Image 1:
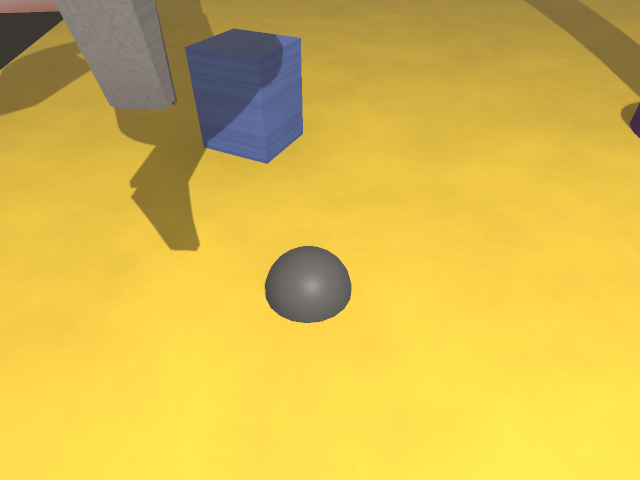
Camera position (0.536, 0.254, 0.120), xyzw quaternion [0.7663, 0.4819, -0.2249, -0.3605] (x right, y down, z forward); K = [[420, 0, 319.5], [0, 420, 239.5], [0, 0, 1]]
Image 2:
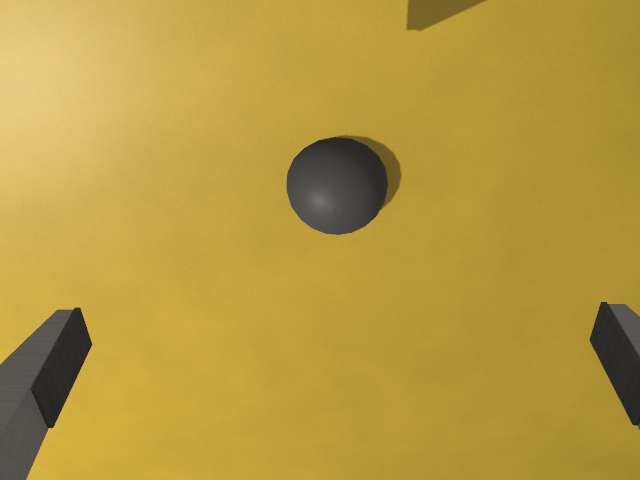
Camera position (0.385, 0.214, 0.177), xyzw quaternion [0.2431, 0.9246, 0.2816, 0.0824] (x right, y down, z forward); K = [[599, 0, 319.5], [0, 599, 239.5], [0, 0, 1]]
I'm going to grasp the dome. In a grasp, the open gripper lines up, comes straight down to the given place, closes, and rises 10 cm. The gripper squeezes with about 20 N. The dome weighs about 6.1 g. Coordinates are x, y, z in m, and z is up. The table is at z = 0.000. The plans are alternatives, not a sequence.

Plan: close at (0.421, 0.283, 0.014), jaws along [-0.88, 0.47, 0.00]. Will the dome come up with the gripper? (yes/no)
no

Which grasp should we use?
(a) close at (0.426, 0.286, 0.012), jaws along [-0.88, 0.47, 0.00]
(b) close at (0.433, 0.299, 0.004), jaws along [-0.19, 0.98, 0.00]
(b)
